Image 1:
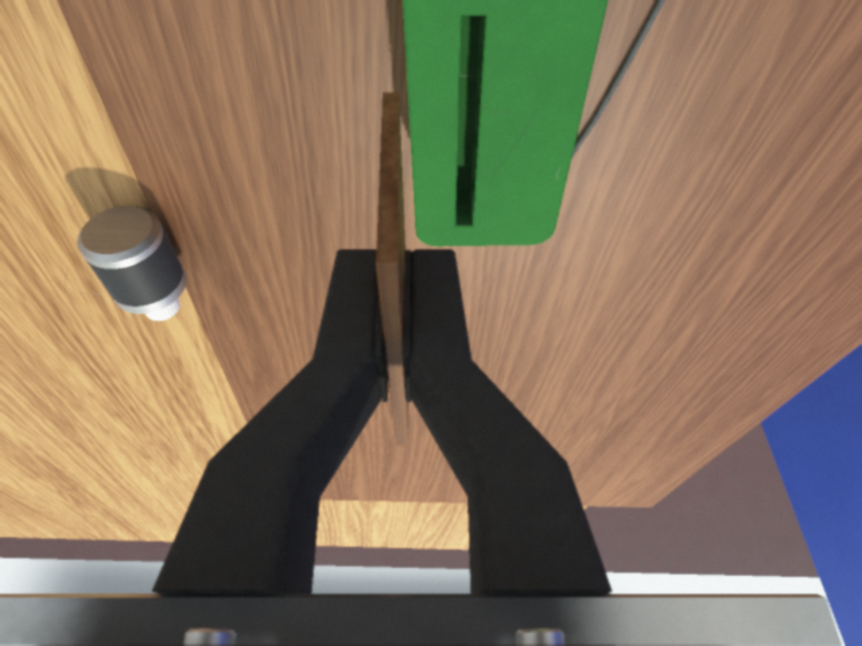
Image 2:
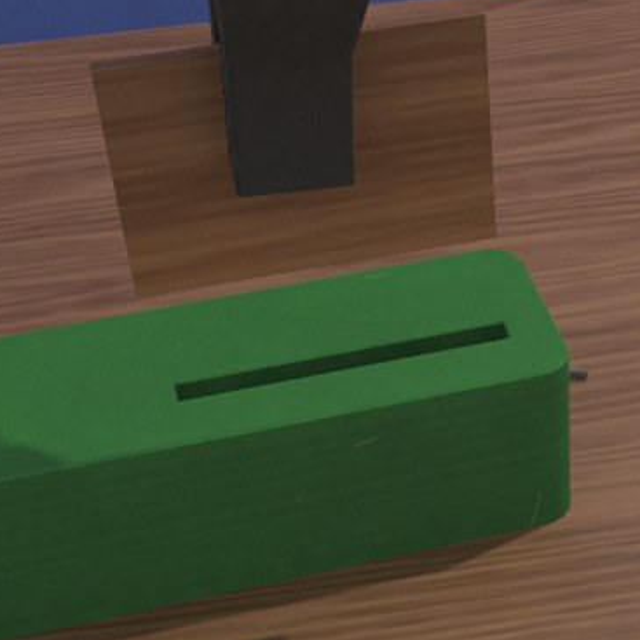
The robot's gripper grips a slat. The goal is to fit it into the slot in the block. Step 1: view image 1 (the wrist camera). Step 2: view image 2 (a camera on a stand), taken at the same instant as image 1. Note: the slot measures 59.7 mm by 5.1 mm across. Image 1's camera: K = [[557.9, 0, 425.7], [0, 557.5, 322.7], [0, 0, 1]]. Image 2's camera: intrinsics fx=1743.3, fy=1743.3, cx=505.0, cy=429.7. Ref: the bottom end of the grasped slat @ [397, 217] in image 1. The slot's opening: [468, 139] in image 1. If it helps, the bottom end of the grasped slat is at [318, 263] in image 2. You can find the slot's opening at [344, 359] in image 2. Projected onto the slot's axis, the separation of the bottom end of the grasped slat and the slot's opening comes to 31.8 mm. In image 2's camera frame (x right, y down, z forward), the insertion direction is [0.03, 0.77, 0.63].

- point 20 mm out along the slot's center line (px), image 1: [471, 194]
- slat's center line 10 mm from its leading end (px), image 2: [311, 208]
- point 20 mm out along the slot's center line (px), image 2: [333, 265]
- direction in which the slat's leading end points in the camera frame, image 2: [0.04, 0.79, 0.61]
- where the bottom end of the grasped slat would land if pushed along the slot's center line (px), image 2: [336, 419]
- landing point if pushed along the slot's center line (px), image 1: [401, 124]

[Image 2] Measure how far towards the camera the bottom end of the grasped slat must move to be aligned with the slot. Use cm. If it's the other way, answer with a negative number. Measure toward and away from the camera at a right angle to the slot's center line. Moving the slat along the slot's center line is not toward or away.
-1.67

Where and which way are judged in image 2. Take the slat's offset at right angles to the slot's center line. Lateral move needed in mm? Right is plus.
2.4 mm

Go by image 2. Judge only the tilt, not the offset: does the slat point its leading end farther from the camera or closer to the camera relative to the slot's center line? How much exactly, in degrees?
closer, 1 deg

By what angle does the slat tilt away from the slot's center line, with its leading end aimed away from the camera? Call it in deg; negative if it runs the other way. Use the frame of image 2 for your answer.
-1

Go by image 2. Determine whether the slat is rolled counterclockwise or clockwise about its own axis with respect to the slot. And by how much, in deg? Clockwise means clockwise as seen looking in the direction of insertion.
clockwise, 1 deg
